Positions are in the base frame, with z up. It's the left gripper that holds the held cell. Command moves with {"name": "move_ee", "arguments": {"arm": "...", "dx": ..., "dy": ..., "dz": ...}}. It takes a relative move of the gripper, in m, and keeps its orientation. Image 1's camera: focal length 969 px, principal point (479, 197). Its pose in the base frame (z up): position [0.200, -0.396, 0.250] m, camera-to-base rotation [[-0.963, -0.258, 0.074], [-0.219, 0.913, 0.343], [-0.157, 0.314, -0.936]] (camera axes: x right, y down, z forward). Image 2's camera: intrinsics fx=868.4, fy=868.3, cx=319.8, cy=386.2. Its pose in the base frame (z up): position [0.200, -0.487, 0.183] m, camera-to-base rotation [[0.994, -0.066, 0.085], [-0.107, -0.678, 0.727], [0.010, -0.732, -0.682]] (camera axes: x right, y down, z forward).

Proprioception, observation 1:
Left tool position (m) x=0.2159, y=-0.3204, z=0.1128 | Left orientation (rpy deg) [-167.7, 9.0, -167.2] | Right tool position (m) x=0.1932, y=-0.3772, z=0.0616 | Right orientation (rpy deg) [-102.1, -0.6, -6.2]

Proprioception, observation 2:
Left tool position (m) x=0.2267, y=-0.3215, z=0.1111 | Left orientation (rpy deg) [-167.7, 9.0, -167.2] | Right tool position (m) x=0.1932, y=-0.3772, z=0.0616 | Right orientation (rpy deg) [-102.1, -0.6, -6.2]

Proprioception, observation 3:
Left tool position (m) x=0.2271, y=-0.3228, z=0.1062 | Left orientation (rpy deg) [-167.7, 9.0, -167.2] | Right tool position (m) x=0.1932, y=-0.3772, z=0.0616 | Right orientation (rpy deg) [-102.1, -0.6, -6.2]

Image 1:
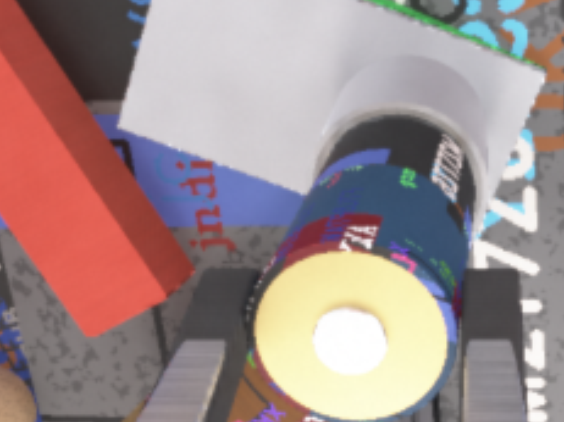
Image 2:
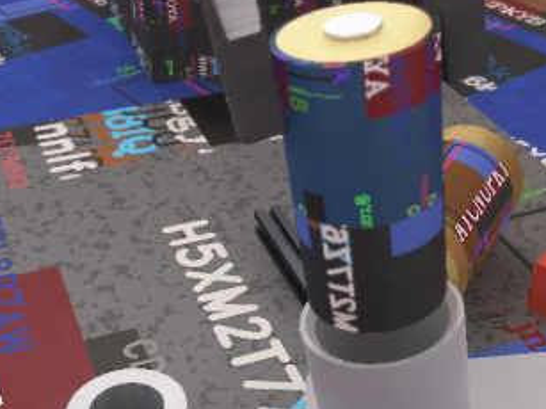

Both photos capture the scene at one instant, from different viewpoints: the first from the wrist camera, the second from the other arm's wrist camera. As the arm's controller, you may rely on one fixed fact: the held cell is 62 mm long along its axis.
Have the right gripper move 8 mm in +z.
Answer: {"name": "move_ee", "arguments": {"arm": "right", "dx": 0.0000, "dy": 0.0000, "dz": 0.0080}}
